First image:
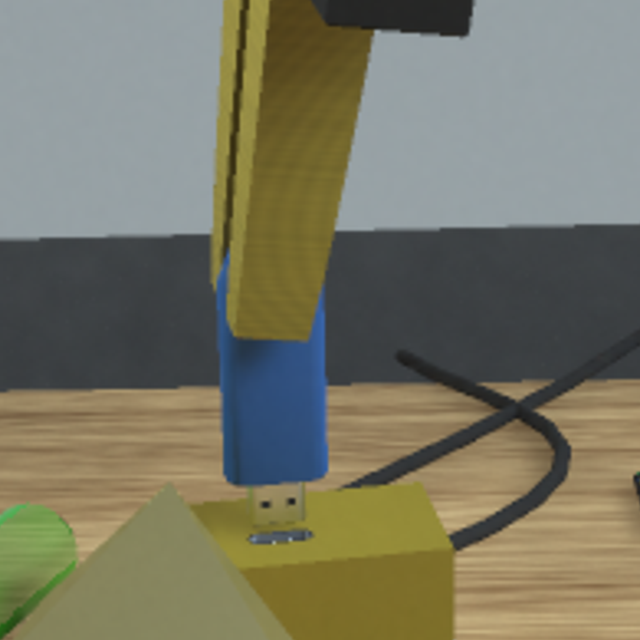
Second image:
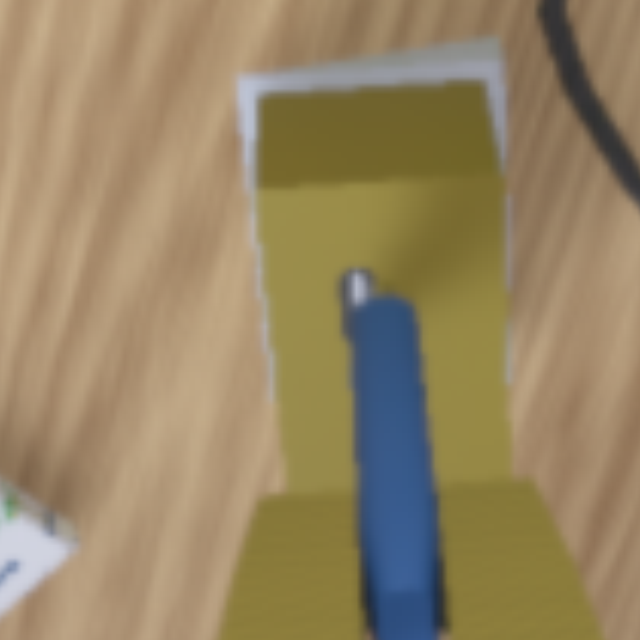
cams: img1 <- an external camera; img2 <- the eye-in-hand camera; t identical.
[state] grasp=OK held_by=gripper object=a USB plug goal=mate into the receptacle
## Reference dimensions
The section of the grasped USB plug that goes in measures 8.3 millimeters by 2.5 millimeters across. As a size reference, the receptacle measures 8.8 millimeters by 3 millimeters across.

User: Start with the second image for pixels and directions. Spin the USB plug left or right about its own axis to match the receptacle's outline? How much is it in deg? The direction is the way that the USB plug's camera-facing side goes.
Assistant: 0 degrees

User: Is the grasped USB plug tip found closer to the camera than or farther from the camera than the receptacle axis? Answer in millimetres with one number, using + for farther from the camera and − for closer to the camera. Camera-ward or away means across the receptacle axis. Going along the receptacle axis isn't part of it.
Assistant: 0

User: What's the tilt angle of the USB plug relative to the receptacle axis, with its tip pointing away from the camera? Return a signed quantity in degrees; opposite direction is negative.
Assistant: 0

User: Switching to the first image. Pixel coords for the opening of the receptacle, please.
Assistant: (280, 537)

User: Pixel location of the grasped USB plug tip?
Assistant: (277, 520)

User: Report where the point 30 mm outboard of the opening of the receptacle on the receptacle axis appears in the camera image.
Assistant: (274, 341)

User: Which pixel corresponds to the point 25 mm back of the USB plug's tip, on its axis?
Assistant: (272, 358)

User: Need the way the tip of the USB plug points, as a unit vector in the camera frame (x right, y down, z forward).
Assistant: [0.00, 0.90, 0.44]

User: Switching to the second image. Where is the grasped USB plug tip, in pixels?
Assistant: (383, 315)

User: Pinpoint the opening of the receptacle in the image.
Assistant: (359, 308)

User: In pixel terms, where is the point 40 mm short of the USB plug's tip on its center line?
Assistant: (404, 612)

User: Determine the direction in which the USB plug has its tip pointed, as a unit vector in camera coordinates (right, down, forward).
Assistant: [-0.05, -0.42, 0.91]

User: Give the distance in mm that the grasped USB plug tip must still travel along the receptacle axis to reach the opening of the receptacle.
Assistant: 2 mm

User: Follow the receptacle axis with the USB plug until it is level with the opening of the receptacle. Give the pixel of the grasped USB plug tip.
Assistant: (382, 306)

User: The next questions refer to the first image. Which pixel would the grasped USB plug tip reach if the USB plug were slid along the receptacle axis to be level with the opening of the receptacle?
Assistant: (278, 530)

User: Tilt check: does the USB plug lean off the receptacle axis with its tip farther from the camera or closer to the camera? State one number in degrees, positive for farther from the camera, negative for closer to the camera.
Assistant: 0
